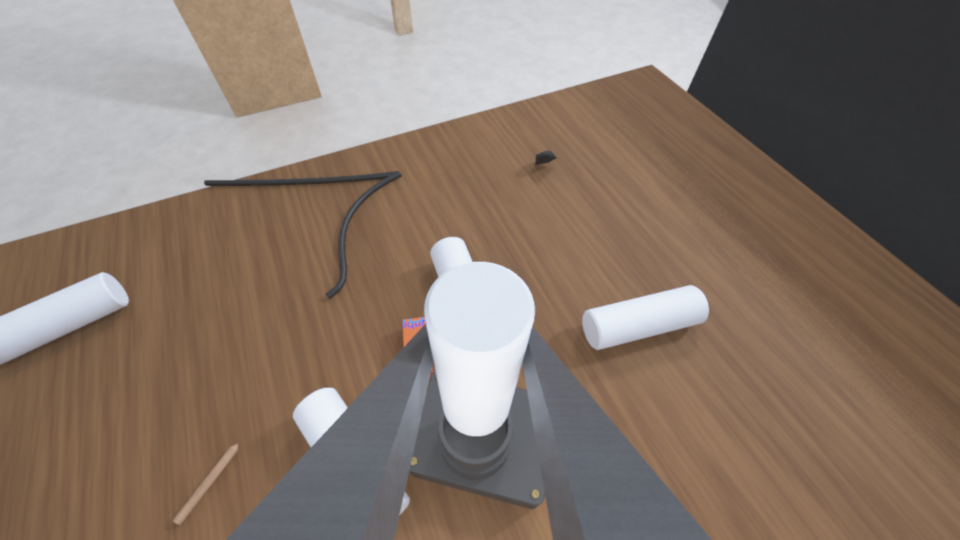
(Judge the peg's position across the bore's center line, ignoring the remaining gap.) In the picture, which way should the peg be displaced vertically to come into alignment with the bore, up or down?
Up
